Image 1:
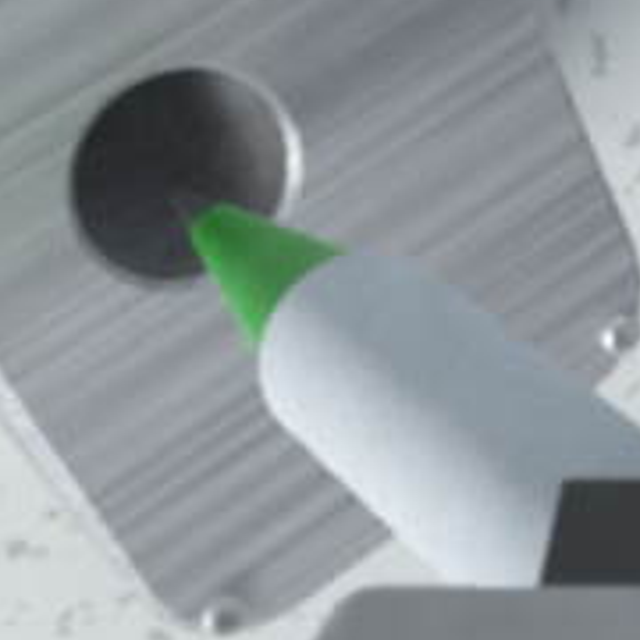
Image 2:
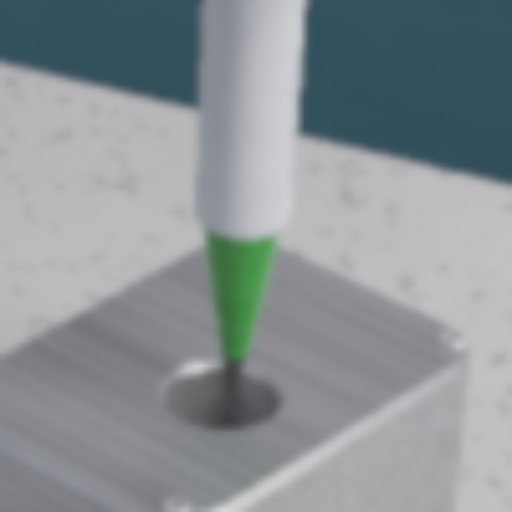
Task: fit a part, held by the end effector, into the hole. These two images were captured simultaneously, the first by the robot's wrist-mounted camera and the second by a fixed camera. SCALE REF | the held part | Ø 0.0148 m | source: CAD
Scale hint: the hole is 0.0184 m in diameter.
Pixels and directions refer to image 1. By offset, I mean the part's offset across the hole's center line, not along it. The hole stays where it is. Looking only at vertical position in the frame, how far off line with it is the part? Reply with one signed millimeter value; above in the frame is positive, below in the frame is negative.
-1.5 mm
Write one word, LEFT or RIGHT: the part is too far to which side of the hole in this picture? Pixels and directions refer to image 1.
LEFT
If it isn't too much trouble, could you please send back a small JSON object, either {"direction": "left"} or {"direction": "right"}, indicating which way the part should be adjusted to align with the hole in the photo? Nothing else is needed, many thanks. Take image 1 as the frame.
{"direction": "right"}
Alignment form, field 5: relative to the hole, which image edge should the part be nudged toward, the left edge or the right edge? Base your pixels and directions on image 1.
Right edge
